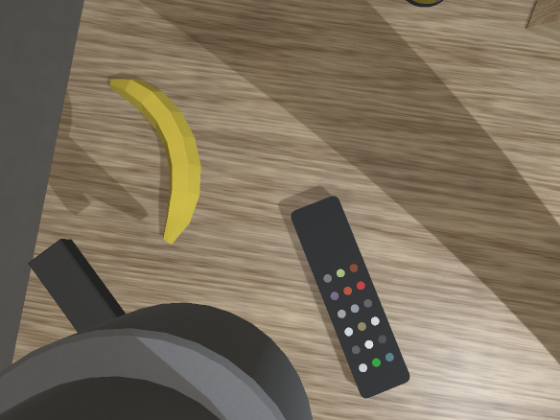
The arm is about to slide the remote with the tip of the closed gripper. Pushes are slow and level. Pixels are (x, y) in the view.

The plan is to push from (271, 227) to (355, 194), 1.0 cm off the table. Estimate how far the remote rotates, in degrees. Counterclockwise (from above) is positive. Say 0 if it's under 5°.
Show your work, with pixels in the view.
In the view, it goes mostly right.
The center of mass is at (348, 293).
The push's line passes above the center of mass.
Pushing right, above the center of mass, turns it clockwise.
Answer: -32
